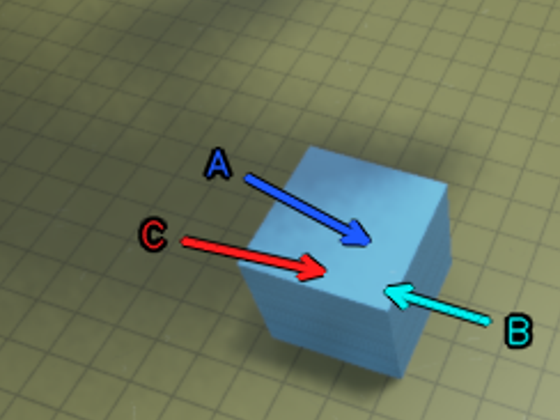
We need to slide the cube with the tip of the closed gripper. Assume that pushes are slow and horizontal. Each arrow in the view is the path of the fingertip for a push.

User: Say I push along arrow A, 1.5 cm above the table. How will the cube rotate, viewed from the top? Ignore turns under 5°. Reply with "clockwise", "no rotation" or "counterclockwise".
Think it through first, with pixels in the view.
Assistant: The push goes from (248, 178) to (365, 240).
In the view, it goes mostly right.
The center of mass is at (356, 263). Projected to the push's height, it's at (359, 278).
The push's line passes above the center of mass.
Pushing right, above the center of mass, turns it clockwise.
Answer: clockwise
